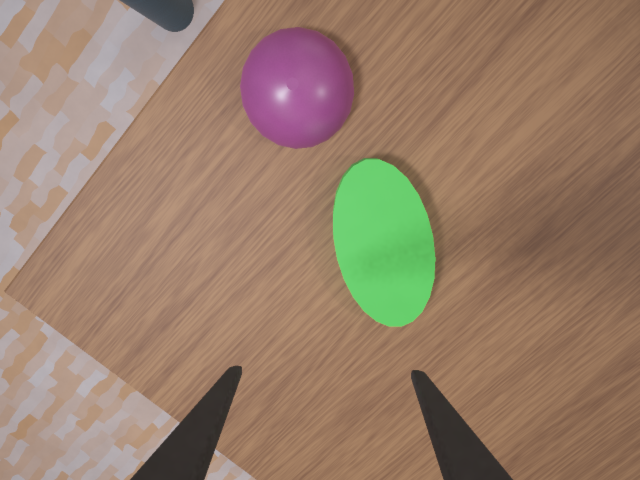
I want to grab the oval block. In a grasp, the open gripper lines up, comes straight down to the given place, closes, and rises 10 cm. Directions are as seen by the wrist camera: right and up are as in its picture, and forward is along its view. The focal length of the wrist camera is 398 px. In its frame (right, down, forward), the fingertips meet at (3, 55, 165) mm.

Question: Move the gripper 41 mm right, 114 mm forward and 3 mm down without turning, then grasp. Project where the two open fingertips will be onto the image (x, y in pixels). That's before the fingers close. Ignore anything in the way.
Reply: (332, 320) and (433, 323)

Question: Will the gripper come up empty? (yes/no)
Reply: yes
